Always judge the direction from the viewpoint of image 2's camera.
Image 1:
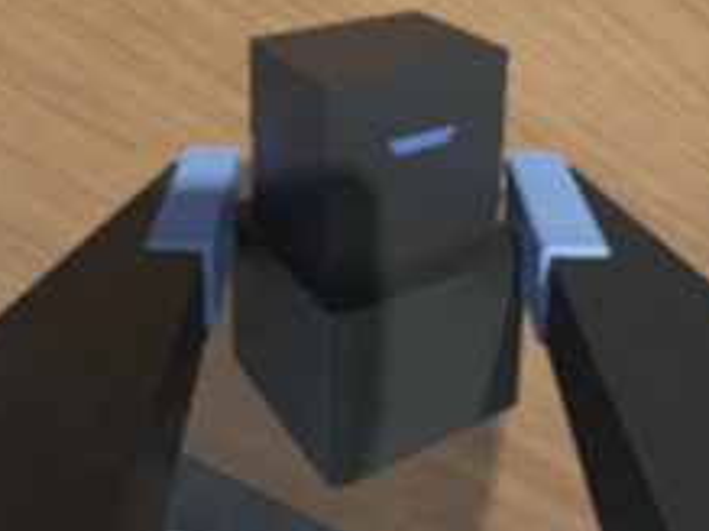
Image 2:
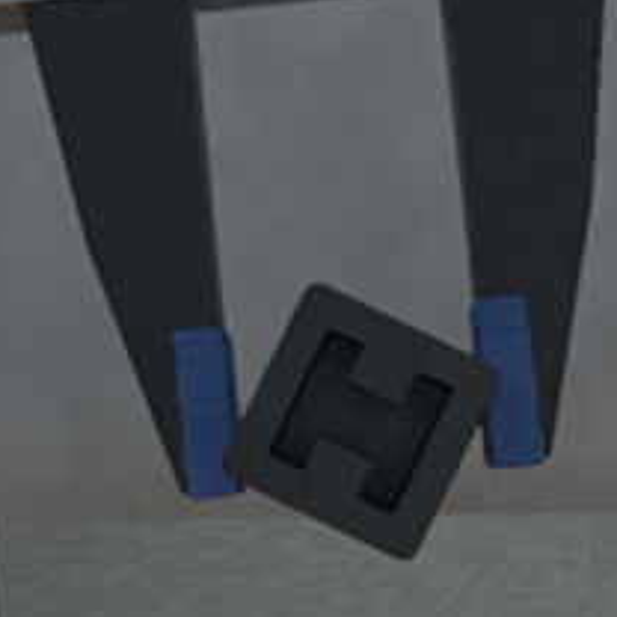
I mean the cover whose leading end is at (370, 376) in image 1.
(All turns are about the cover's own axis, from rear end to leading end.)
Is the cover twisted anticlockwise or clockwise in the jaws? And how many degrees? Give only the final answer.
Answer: clockwise, 32°
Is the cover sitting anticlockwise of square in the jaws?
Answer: no
